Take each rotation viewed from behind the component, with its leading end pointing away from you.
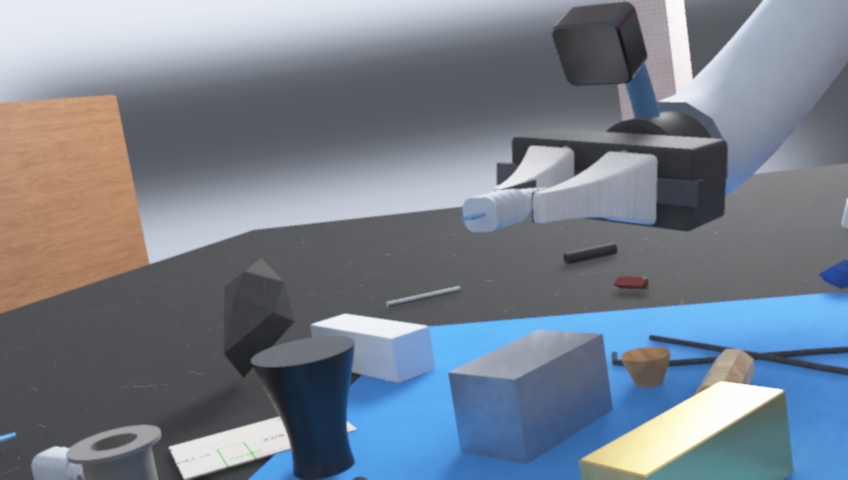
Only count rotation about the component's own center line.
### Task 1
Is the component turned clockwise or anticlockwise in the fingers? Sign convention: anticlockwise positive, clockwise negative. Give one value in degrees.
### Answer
-9.0
